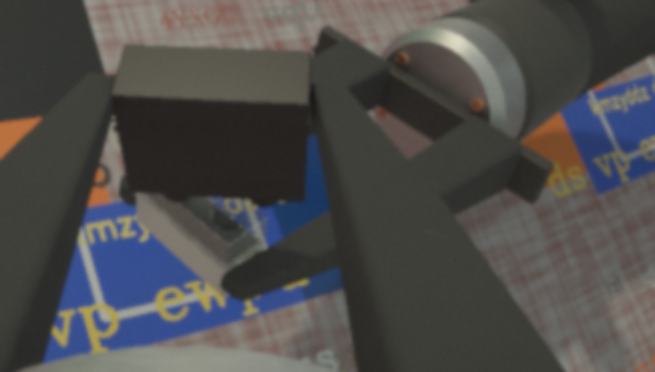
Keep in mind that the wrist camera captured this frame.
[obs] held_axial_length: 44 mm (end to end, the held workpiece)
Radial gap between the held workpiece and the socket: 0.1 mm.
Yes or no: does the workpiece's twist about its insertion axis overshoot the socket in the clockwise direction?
No
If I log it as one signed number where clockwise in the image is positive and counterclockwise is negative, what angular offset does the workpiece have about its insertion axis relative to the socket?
-40°
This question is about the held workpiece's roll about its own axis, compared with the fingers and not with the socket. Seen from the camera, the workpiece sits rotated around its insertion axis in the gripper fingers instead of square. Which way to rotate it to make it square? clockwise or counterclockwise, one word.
counterclockwise
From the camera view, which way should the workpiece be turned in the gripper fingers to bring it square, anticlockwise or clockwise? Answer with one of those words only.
anticlockwise
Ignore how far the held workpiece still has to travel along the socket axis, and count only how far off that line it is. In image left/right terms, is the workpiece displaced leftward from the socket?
No
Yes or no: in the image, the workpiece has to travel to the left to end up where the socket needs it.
Yes
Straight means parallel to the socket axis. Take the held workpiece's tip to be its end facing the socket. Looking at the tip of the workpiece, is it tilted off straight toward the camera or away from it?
Away
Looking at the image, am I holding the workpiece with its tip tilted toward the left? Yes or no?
No
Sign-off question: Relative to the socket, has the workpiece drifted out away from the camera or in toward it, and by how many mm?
In toward the camera, 2.7 mm
